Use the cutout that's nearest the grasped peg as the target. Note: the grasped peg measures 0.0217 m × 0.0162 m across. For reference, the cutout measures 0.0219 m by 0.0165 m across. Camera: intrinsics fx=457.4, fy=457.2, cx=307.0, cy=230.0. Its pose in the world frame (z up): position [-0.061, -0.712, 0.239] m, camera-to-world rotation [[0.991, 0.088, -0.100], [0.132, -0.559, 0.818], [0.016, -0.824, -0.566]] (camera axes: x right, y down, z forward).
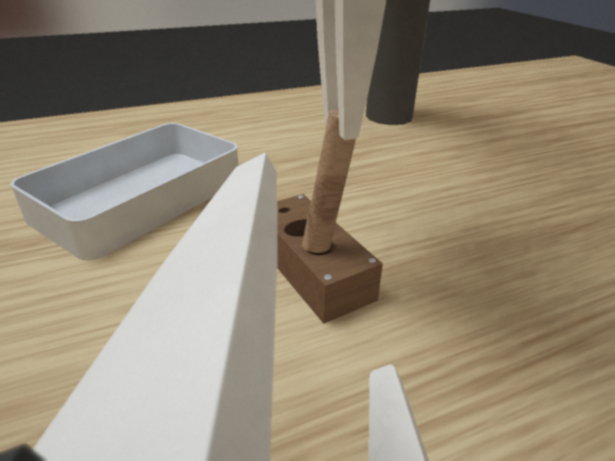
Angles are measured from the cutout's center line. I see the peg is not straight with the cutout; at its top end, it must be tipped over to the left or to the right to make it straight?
It must be tipped to the left.
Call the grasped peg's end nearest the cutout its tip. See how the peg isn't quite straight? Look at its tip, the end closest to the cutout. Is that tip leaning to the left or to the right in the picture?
Left
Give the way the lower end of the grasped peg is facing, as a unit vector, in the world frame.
[-0.15, -0.04, -0.99]
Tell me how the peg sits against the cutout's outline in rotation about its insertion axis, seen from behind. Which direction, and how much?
Clockwise, 9 degrees
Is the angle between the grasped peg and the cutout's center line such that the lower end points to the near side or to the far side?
Near side
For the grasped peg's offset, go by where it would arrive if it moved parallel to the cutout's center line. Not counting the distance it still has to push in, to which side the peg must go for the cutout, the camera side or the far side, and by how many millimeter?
To the far side, 2 mm.
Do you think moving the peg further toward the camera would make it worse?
Yes
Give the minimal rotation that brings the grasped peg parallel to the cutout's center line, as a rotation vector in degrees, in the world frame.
[2, -9, 0]
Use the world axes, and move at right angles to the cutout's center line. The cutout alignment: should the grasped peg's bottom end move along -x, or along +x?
+x
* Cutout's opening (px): [322, 247]
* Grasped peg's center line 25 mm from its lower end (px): [322, 217]
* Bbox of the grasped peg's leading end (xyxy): [302, 239, 330, 252]
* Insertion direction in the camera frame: [-0.02, 0.82, 0.57]
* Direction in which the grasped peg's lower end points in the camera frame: [-0.17, 0.82, 0.54]
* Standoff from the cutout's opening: 0.003 m
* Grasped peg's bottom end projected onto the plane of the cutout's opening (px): [316, 248]
